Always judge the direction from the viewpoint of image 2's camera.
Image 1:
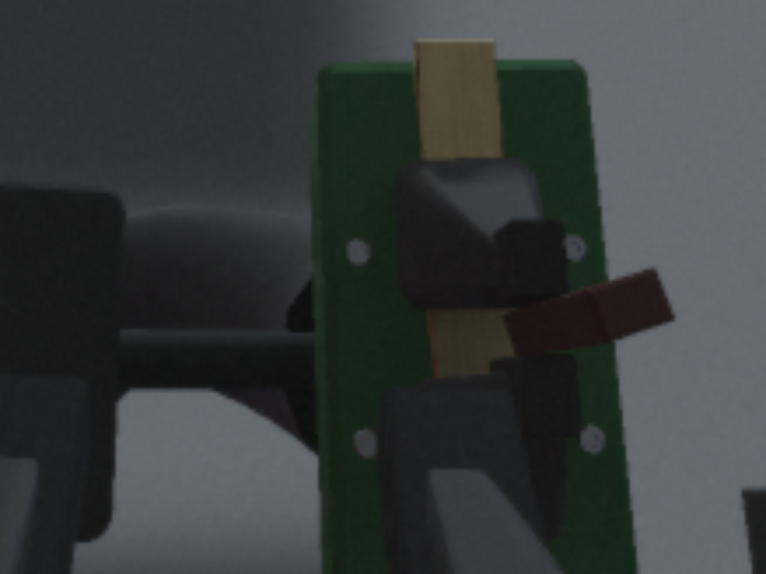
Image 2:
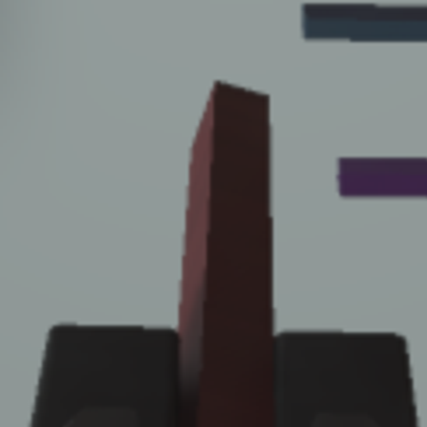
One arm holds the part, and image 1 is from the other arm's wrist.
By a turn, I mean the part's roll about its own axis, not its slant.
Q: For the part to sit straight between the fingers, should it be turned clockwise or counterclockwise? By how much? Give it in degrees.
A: counterclockwise, 16°

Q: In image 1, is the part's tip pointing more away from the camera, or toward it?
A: toward

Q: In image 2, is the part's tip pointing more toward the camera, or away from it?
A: away

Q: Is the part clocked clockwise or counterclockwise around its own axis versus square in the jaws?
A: clockwise
